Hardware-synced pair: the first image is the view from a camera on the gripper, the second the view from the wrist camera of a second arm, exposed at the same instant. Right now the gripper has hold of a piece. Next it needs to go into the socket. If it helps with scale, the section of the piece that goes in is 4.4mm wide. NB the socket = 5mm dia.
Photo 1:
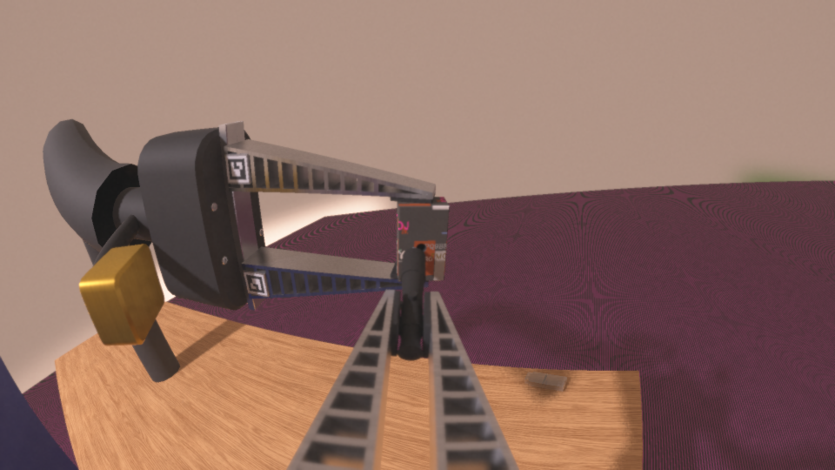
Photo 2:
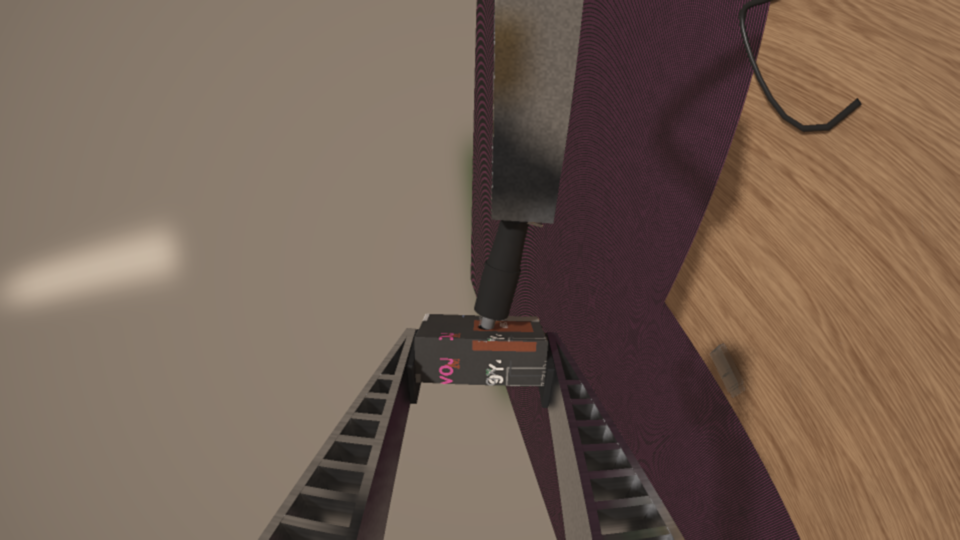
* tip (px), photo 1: (414, 250)
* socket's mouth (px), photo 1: (421, 248)
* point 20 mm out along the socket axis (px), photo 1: (426, 266)
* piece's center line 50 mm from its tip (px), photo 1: (411, 328)
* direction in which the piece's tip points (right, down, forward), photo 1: [0.02, -0.58, 0.81]
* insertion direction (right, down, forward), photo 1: [-0.10, -0.40, 0.91]
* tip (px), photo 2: (487, 326)
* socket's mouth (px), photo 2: (485, 327)
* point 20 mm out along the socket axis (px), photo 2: (487, 269)
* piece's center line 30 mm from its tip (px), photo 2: (510, 239)
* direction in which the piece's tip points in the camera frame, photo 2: [-0.23, 0.92, 0.32]
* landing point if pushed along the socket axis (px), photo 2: (487, 330)
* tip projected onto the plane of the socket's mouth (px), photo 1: (414, 249)
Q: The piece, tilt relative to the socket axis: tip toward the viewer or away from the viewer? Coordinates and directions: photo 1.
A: toward
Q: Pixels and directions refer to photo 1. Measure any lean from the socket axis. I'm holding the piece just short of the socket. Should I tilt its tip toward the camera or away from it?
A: Away from the camera.
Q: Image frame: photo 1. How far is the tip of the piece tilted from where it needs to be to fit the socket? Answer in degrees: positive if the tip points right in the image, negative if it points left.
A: +9°
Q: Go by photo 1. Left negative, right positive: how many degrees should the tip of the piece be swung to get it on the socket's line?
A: -9°
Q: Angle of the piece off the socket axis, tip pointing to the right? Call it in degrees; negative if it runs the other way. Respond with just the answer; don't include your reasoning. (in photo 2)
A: -12
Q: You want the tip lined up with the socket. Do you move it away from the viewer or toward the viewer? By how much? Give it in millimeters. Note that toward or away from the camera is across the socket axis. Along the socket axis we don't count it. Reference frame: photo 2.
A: away, 4 mm
